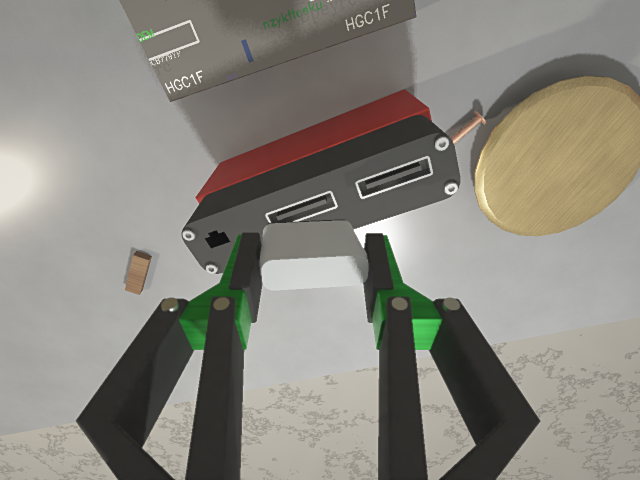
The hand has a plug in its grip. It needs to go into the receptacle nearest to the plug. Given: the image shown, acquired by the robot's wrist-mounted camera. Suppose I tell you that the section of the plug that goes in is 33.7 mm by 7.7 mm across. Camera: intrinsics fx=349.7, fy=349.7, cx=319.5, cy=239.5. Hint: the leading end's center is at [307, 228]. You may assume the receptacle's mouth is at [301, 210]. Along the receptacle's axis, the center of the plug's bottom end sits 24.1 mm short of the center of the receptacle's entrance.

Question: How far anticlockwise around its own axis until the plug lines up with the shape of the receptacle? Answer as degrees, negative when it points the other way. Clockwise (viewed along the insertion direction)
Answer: 21
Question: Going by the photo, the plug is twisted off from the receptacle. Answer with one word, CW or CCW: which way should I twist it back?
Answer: CCW
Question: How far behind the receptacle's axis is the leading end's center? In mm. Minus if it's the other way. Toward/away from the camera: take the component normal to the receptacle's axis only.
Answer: -3.6
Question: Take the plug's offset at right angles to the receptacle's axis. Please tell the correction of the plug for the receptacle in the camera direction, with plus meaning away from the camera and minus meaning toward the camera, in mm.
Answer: +3.6 mm
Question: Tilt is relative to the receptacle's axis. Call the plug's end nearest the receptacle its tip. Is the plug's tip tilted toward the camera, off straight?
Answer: No.
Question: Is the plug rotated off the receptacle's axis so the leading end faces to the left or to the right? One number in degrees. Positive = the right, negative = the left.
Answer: -5
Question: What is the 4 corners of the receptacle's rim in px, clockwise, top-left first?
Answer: [267, 215], [330, 192], [335, 206], [273, 227]
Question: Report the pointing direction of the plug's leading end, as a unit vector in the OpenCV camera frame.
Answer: [-0.11, -0.39, 0.92]
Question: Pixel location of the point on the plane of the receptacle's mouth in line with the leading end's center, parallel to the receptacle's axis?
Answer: [308, 204]
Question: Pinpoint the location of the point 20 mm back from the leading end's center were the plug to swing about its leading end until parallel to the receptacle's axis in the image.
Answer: [305, 254]
